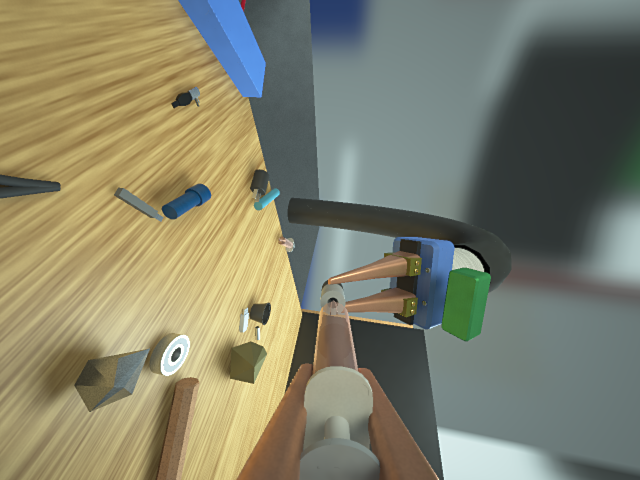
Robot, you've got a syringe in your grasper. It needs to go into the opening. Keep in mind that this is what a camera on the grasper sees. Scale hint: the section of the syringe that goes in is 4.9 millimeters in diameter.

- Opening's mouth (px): (332, 302)
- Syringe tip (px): (333, 303)
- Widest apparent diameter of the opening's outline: 11 px
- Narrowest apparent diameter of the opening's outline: 11 px
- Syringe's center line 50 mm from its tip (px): (334, 341)
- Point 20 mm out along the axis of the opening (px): (333, 314)
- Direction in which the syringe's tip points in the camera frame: [0.05, -0.11, 0.99]
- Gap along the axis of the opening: 4.4 mm
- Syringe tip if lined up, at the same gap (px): (332, 305)
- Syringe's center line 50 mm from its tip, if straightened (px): (334, 341)
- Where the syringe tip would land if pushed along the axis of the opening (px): (333, 300)
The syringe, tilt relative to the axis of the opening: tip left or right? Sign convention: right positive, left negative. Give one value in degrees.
0
